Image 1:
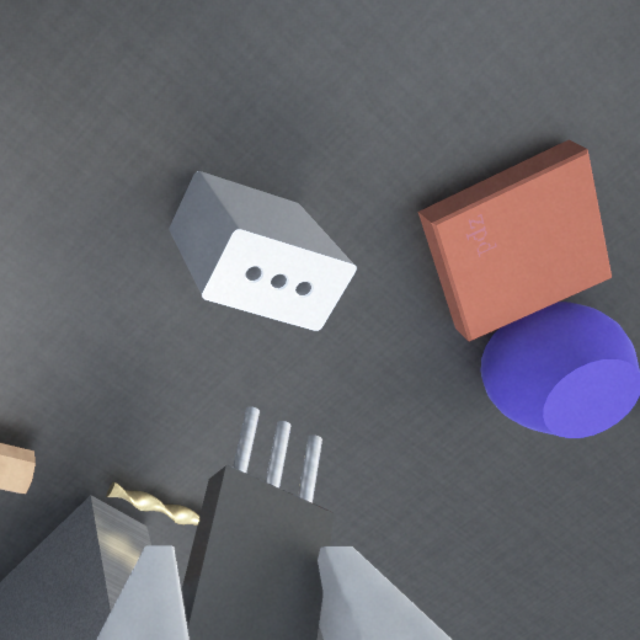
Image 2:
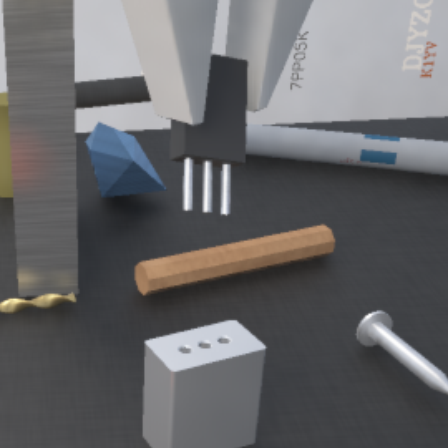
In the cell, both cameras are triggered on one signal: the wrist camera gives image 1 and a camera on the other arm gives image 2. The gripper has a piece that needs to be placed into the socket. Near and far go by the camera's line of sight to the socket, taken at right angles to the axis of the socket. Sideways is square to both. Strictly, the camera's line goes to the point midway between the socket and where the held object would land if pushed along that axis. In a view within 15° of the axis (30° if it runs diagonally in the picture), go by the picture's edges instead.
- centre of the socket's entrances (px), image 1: [279, 282]
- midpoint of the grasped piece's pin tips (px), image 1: [283, 424]
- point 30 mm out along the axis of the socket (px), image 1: [350, 383]
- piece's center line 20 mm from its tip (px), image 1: [259, 551]
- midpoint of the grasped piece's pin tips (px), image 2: [206, 212]
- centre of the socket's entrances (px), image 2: [205, 344]
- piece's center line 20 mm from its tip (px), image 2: [208, 125]
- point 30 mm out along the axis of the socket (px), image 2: [213, 226]
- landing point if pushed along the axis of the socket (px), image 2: [199, 319]
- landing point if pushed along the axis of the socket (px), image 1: [230, 324]

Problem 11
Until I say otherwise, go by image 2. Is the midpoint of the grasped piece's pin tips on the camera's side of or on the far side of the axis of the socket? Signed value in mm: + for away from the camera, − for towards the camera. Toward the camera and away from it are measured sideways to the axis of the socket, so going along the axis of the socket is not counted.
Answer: 11.3

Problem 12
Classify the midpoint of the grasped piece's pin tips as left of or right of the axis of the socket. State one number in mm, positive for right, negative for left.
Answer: -1.6

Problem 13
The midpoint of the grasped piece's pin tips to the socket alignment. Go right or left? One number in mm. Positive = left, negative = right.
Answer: -1.6

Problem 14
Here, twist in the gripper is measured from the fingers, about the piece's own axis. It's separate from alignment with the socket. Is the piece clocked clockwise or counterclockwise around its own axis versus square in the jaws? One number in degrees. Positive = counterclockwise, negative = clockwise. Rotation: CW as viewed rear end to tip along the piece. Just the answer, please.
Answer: -15

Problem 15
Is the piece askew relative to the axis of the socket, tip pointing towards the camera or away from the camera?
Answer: towards

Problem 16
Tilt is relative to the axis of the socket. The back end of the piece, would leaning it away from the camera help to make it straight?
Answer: No

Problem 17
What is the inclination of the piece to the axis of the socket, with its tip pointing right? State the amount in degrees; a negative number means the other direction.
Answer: 2

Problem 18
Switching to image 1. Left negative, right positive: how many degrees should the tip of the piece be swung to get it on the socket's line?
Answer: -33°
